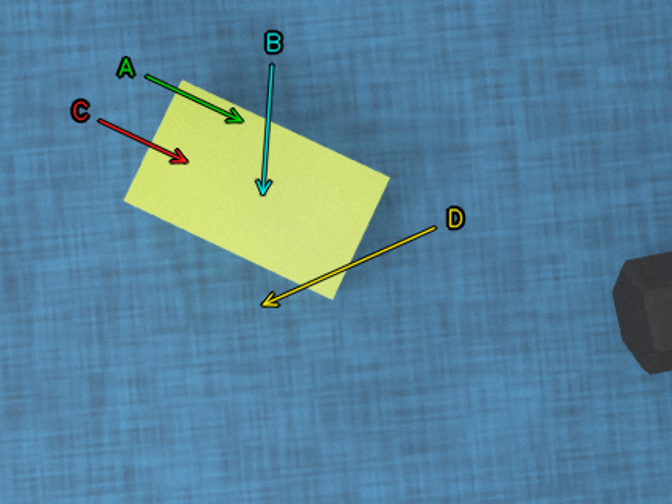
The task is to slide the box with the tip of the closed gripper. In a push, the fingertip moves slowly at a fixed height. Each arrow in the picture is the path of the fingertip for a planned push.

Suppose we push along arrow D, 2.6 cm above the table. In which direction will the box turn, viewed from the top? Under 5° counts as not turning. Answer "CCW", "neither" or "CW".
CW
